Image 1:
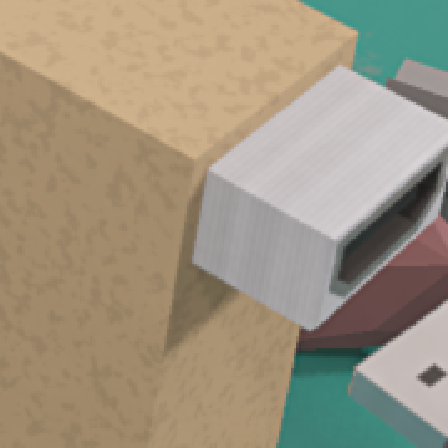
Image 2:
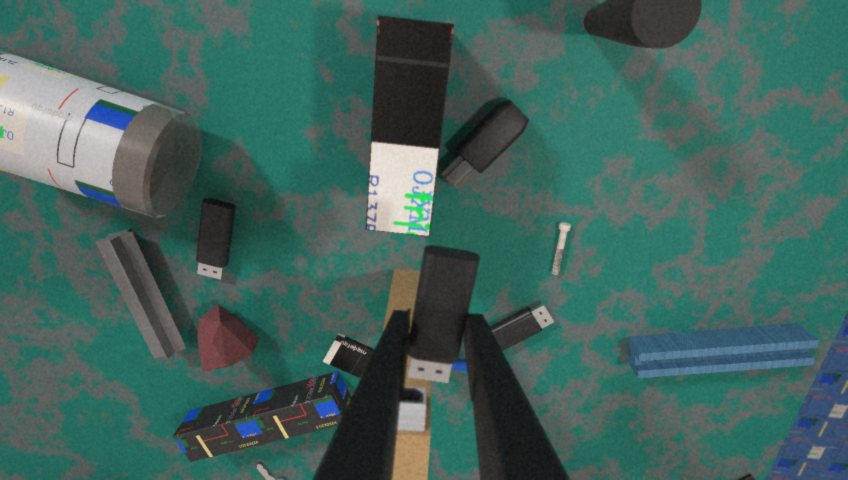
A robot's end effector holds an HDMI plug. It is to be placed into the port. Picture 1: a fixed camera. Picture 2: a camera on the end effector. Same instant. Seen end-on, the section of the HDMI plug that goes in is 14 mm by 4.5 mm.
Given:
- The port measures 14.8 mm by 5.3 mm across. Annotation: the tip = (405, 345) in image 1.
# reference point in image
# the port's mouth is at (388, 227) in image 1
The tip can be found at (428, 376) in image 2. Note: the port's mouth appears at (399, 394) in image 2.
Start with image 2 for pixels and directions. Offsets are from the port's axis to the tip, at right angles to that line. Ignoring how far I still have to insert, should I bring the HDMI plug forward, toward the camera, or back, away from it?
I should bring it forward.
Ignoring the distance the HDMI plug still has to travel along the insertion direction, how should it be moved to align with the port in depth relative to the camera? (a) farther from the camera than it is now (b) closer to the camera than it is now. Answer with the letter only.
b
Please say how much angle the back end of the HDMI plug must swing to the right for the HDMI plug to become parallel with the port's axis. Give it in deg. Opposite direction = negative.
-6
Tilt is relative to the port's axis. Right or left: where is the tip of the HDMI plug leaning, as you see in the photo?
left
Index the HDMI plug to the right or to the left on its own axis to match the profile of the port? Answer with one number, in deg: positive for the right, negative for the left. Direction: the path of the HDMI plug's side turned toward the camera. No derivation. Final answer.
0
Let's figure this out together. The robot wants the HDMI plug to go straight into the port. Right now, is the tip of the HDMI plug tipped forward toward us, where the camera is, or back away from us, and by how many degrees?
Forward toward us, 2 degrees.
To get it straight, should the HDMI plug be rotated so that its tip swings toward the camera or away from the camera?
Away from the camera
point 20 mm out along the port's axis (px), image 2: (401, 347)
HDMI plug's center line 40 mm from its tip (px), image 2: (447, 274)
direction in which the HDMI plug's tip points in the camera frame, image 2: [-0.16, 0.93, 0.34]
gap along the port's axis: 0.8 cm
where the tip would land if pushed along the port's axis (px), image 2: (427, 394)
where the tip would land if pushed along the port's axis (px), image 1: (319, 296)
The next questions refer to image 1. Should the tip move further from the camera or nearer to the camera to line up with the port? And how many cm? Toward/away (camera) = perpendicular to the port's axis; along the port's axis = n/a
further, 0.7 cm
